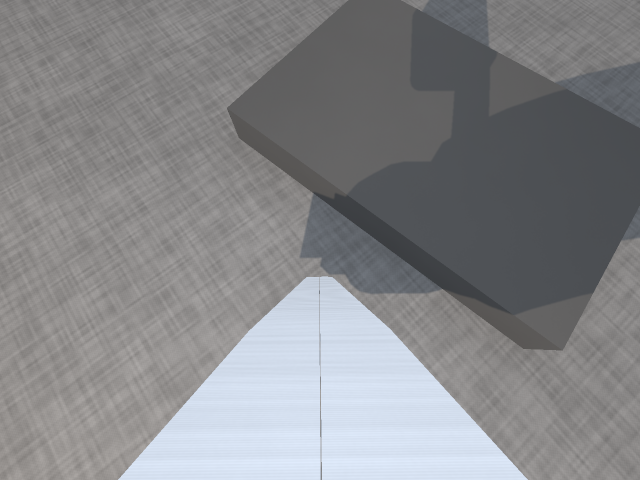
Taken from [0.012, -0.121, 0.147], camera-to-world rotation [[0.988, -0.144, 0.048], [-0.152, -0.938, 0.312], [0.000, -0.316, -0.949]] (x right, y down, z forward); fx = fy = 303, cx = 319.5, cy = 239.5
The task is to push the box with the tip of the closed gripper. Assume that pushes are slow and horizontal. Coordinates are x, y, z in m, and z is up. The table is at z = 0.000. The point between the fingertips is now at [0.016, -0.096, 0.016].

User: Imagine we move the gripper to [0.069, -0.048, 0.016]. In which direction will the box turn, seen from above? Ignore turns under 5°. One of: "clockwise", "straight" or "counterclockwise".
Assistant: straight

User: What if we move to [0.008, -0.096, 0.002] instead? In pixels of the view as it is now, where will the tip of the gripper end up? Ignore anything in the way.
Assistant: [302, 288]

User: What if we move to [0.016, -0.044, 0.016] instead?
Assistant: [304, 176]
